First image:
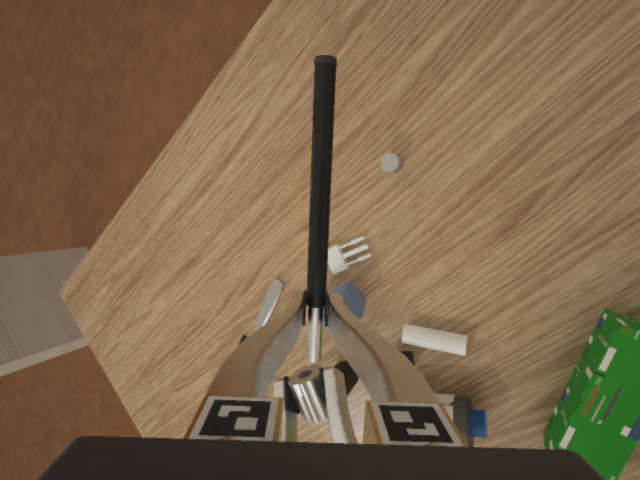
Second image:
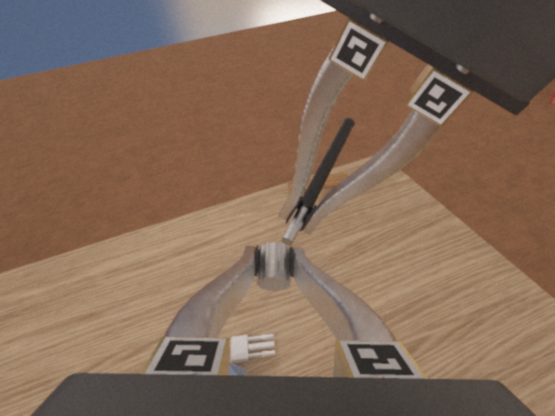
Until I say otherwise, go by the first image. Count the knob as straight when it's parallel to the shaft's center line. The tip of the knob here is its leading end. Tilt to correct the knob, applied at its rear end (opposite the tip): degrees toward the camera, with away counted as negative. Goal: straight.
-3°
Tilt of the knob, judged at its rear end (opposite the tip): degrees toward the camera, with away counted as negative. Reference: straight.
3°
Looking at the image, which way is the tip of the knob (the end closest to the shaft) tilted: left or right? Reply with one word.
left
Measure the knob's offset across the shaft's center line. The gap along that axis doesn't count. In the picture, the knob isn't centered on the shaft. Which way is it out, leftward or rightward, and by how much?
Leftward, 3.9 mm
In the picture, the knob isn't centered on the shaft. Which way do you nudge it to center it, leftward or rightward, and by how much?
Rightward, 3.9 mm
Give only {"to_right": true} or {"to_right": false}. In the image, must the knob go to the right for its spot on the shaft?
{"to_right": true}
